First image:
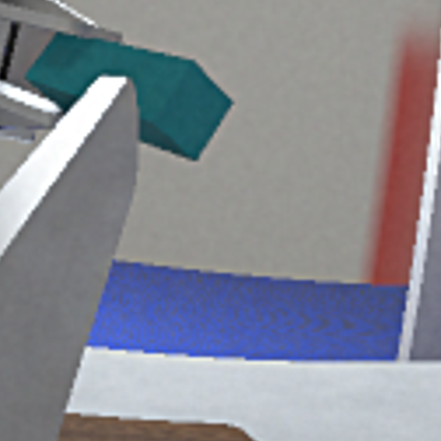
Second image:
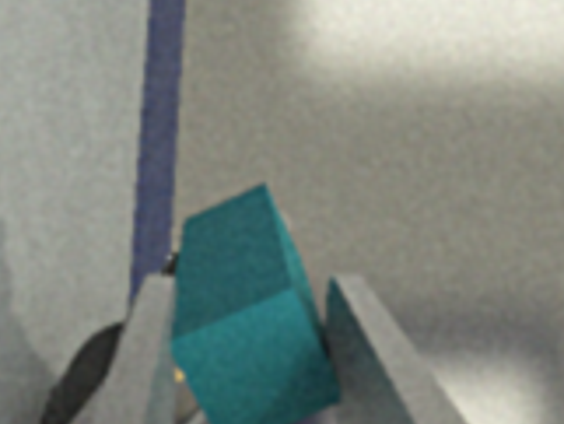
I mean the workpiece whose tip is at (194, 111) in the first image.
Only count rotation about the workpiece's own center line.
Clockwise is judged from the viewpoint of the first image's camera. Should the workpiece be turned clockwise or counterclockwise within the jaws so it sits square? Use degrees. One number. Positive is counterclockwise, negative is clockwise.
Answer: 25.2
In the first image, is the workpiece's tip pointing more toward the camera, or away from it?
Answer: Toward
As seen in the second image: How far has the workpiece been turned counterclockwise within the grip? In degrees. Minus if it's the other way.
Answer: 25.2
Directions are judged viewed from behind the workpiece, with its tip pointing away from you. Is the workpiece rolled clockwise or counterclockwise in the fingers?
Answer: Counterclockwise
